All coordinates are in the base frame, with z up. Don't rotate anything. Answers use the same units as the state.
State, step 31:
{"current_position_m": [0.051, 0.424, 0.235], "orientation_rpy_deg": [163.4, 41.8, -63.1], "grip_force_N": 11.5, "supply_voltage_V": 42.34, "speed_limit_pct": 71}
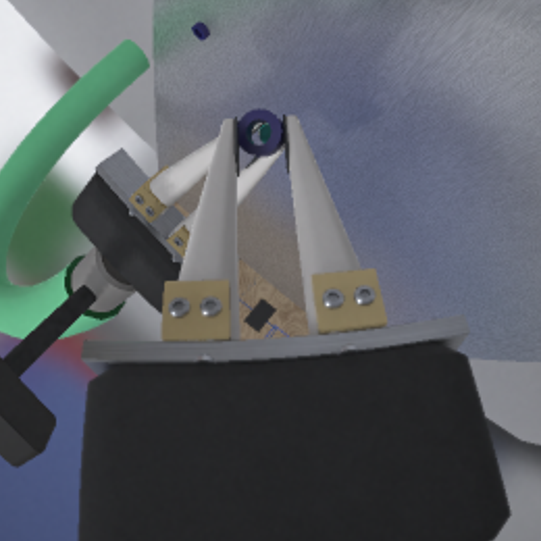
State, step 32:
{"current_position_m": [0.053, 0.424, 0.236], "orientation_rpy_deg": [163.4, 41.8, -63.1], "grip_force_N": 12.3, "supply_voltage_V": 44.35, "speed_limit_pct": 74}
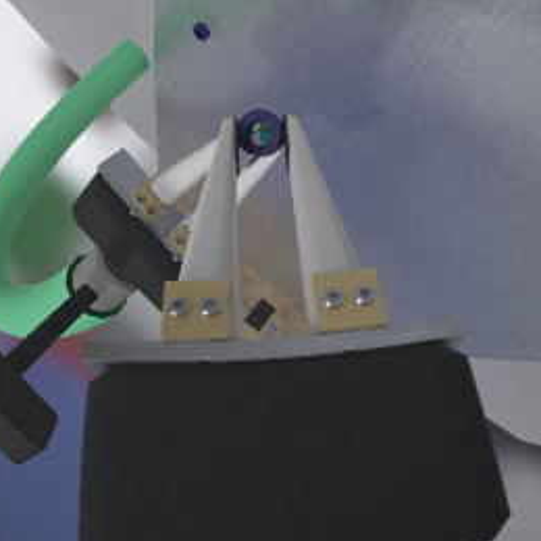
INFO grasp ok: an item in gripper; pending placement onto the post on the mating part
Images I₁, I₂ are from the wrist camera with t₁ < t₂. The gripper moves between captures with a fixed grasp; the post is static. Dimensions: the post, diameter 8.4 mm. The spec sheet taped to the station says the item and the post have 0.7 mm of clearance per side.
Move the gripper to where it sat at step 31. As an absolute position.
[0.051, 0.424, 0.235]
